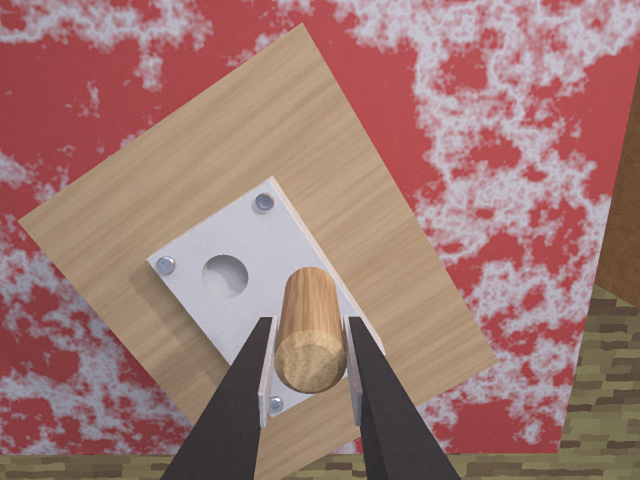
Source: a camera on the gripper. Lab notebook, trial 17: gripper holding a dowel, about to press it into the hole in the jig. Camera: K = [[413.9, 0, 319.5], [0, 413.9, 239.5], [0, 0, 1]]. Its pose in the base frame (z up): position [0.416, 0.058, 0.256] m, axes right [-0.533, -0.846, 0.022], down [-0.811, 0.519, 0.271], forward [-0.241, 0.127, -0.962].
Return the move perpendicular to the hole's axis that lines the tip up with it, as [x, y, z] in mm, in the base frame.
[7.2, 32.2, 0.0]
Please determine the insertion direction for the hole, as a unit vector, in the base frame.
[0.00, 0.00, -1.00]
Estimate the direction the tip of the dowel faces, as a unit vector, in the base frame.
[0.00, 0.00, -1.00]
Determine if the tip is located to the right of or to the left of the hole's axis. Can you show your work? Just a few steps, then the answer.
Tip at [310, 288], hole at [224, 276]
Gap along the axis ≈ 38.1 mm
Pushed straight in, it lands at [310, 247]
Its miss has a component of 72.9 px to the right
Scale that way ≈ 2.8 px/mm
Offset = 72.9 / 2.8 = 26.0 mm
Answer: Right
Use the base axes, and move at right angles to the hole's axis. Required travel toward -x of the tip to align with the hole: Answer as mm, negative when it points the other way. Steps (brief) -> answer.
Move to the right ≈ -26.0 mm, along [-0.77, -0.64, 0.00]
Move away from the viewer ≈ 20.3 mm, along [-0.64, 0.77, 0.00]
x: -26.0 × -0.77 + 20.3 × -0.64 = 7.0 mm
Answer: -7.0
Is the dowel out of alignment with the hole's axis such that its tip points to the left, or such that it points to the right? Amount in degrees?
0°
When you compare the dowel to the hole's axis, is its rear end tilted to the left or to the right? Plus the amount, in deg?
0°
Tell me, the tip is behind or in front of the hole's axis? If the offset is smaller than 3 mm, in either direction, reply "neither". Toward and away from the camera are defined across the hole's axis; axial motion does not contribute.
In front
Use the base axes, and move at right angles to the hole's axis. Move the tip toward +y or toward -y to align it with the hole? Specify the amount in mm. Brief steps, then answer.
Move to the right ≈ -26.0 mm, along [-0.77, -0.64, 0.00]
Move away from the viewer ≈ 20.3 mm, along [-0.64, 0.77, 0.00]
y: -26.0 × -0.64 + 20.3 × 0.77 = 32.3 mm
Answer: +y, 32.3 mm
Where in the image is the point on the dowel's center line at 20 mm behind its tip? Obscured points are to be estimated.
[310, 322]
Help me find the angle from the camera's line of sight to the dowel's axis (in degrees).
22°
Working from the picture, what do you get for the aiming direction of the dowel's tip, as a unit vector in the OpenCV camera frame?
[-0.02, -0.27, 0.96]
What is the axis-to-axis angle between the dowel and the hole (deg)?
0°
